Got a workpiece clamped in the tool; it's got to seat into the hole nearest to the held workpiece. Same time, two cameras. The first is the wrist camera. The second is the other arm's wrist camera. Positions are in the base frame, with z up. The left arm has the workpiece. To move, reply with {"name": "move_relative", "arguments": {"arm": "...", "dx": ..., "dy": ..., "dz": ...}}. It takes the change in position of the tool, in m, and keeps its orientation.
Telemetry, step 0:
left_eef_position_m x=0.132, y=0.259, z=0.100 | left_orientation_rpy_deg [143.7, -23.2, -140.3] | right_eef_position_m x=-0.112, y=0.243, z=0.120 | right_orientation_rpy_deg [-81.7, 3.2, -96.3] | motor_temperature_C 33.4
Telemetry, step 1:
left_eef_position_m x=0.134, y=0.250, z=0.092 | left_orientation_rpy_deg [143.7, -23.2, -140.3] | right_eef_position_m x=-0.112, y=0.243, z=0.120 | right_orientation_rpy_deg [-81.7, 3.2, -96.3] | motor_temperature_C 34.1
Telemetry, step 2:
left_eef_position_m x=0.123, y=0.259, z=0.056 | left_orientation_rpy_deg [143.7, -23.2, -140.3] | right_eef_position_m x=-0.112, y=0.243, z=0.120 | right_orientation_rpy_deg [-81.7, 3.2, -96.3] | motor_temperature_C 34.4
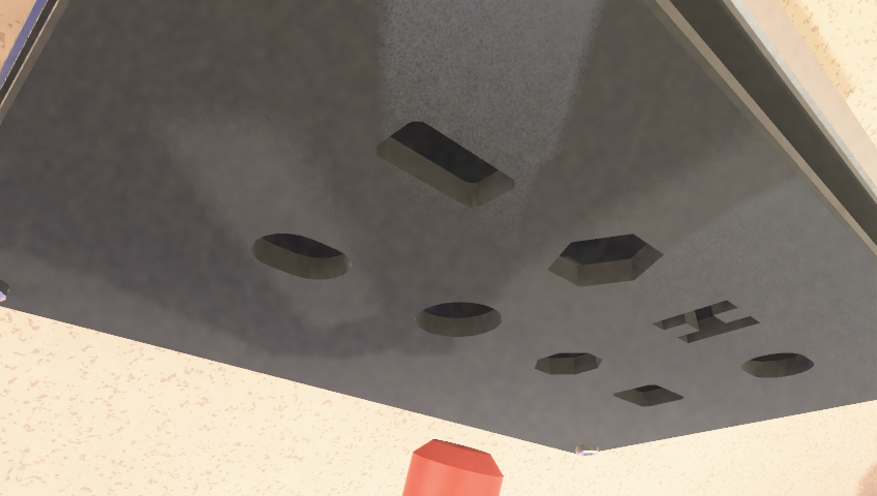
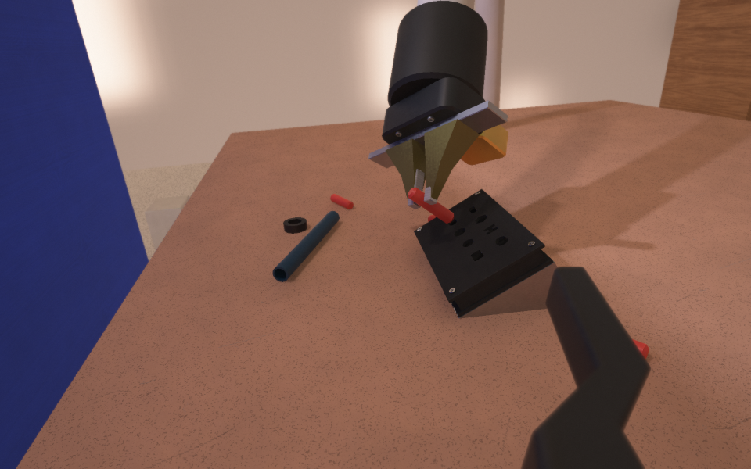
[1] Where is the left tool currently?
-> x=0.123, y=0.259, z=0.056

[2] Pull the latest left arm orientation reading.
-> [143.7, -23.2, -140.3]
